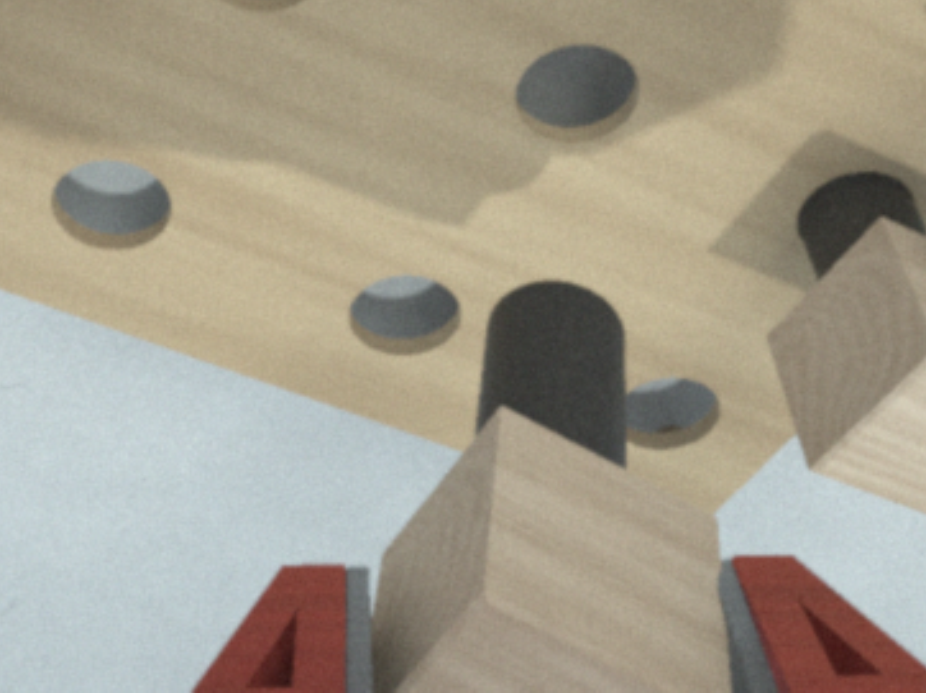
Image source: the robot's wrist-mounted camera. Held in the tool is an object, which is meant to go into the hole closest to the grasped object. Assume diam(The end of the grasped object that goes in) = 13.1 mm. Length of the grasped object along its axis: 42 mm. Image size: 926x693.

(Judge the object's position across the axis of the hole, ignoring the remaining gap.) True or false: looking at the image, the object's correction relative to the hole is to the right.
True

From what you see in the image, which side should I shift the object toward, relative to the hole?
The right

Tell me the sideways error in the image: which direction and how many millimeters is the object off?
Left, 6.7 mm

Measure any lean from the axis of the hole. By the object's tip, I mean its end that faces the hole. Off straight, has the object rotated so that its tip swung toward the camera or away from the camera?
Away from the camera

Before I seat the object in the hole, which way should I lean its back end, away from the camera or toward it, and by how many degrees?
Away from the camera, by 8 degrees.

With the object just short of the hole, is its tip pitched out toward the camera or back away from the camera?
Back away from the camera

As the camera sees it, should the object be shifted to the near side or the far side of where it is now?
the near side

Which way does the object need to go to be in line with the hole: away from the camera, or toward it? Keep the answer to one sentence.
It needs to go toward the camera.

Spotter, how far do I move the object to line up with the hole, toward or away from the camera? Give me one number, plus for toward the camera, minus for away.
+5.6 mm

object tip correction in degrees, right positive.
-8

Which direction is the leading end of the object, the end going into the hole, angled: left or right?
right

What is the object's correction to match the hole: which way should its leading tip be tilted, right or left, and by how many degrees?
Left, 8 degrees
